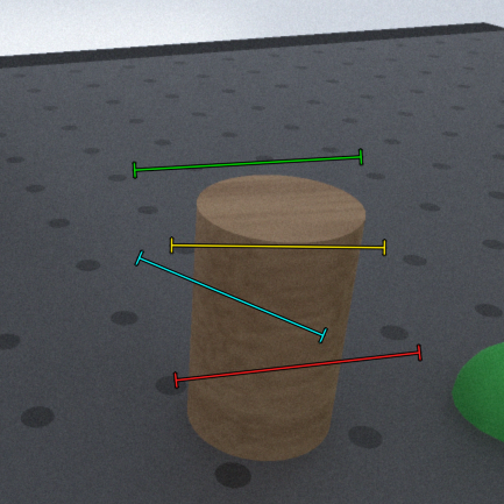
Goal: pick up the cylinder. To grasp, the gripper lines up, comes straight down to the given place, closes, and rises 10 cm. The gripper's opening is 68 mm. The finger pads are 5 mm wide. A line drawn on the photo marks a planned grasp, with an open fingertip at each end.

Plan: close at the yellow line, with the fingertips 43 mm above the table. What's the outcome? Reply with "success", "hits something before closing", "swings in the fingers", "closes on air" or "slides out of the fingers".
closes on air
